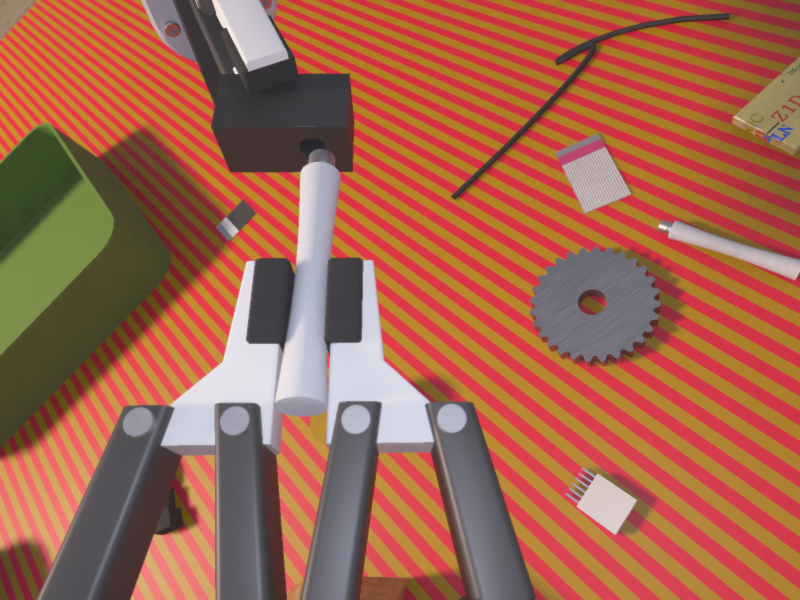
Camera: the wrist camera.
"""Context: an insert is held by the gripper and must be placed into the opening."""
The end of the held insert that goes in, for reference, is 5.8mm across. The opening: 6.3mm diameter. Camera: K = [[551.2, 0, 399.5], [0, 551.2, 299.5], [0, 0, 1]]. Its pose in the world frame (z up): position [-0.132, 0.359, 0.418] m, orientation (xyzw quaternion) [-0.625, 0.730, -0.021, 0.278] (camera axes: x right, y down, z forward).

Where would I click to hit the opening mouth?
(313, 148)

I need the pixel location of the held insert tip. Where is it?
(322, 158)

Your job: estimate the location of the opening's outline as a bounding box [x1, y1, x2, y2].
[299, 139, 327, 157]

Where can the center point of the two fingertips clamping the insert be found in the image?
(313, 272)

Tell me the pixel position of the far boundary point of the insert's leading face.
(321, 167)

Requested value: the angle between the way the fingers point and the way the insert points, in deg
7 degrees

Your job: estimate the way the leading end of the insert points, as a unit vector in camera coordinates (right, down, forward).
[-0.02, -0.84, 0.54]

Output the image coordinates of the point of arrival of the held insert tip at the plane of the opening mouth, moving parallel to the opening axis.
(323, 142)

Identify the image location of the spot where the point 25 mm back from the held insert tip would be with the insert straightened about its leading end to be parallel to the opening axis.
(316, 255)

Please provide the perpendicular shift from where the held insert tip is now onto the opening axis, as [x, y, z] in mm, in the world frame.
[0.1, 3.1, -1.0]

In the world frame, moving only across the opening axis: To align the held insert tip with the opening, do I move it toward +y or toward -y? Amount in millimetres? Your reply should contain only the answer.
+y, 3 mm

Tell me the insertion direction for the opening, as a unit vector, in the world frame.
[1.00, -0.05, -0.02]

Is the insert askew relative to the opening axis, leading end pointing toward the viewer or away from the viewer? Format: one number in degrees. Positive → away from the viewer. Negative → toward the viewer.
7

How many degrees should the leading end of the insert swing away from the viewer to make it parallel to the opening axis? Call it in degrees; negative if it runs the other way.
-7

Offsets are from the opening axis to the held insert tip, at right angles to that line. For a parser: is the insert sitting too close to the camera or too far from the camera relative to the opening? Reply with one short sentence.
It is too close to the camera.

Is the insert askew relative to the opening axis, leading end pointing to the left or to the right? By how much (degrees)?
right, 1 degree
